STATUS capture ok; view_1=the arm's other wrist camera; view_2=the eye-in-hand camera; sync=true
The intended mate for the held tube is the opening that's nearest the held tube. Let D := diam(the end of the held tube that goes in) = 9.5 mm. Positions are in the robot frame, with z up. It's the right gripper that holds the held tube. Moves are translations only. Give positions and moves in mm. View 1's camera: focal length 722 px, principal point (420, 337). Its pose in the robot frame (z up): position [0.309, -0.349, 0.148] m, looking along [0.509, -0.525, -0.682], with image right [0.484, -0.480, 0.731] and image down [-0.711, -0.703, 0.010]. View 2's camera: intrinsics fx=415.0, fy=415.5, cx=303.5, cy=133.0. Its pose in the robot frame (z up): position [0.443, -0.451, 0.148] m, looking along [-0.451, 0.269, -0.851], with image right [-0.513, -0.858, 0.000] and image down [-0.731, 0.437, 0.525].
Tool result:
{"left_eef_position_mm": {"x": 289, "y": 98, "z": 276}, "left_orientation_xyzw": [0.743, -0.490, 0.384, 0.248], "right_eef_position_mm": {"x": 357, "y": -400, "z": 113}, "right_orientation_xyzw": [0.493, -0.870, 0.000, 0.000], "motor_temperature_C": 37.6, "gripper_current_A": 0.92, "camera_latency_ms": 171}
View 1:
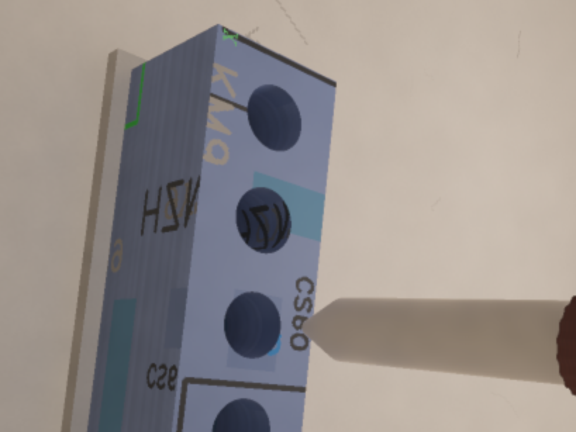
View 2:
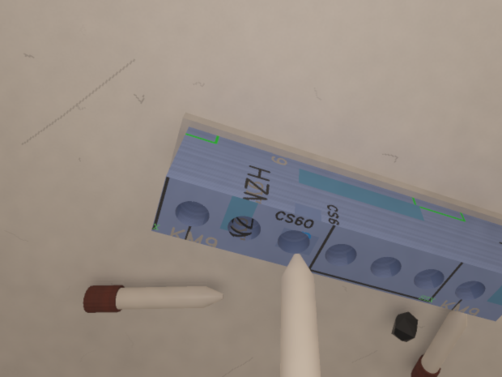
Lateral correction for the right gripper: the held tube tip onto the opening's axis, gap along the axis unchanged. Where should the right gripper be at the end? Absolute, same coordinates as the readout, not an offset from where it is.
{"x": 355, "y": -397, "z": 113}
